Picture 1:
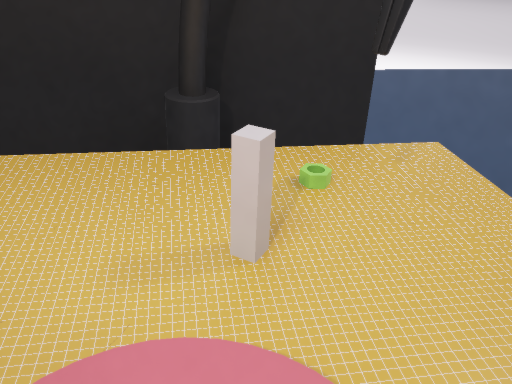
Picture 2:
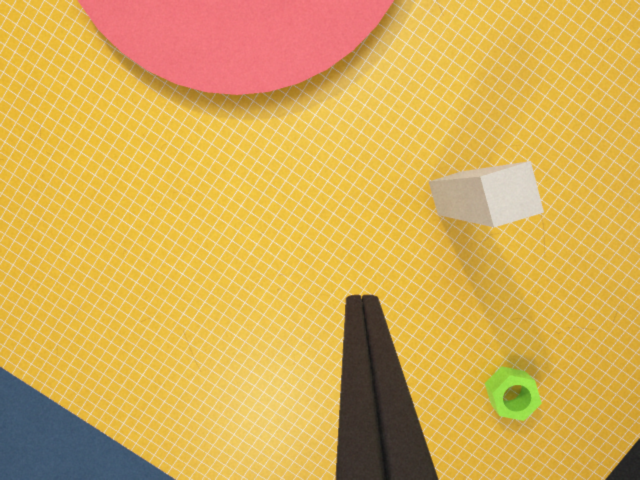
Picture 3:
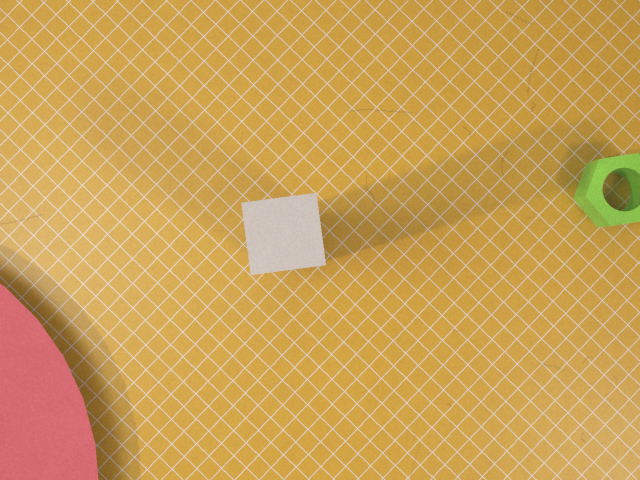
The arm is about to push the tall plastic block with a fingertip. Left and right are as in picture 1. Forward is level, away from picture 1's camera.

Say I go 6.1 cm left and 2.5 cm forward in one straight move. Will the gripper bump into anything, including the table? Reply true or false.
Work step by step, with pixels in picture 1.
Path of the gripper's tip: (378, 54) to (282, 42)
Height above the table: 18.2 cm to 18.2 cm
Nothing is in the way.
Answer: false
